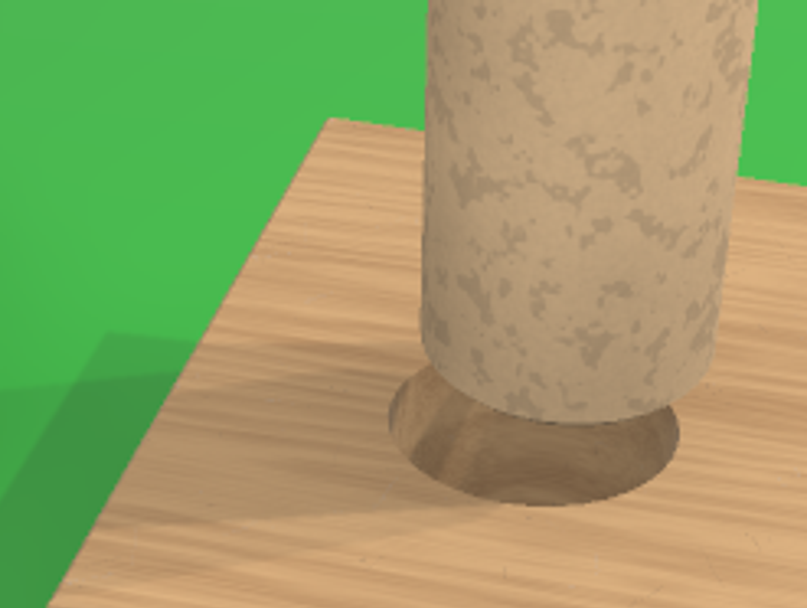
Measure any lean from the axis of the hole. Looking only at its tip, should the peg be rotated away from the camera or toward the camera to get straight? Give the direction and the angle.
Toward the camera, 4.5°
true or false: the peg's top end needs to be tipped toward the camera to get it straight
false
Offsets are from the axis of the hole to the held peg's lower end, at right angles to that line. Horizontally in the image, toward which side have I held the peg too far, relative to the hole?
The right.
